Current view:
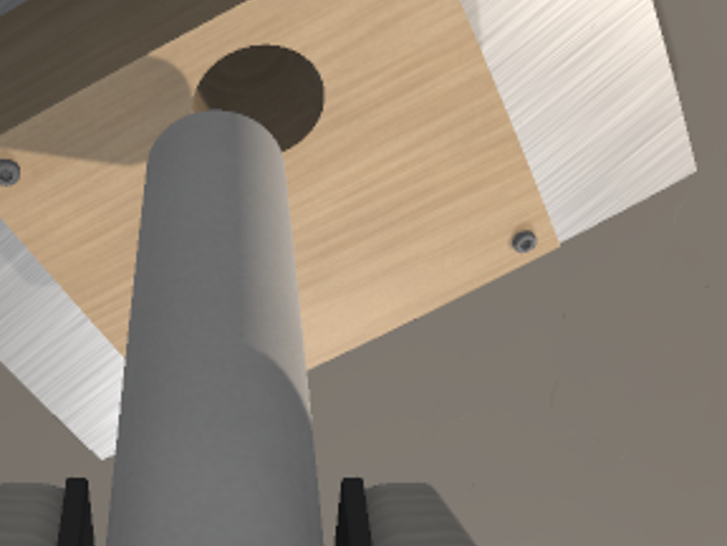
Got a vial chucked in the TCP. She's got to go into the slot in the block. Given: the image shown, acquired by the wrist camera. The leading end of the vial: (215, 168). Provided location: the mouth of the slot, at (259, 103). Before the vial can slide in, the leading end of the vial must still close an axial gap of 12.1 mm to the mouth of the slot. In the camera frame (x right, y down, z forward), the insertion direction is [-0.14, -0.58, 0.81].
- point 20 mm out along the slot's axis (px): (286, 188)
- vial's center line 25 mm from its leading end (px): (215, 279)
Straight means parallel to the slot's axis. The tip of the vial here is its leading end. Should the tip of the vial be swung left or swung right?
It should be swung left.
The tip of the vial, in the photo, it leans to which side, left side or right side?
right
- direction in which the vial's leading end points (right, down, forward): [0.00, -0.49, 0.87]
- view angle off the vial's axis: 30 deg
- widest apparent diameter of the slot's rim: 134 px
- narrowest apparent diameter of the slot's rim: 111 px
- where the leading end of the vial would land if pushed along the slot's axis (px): (203, 118)
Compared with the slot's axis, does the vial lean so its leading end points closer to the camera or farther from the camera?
farther
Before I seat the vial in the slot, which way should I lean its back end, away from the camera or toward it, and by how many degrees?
Away from the camera, by 8 degrees.
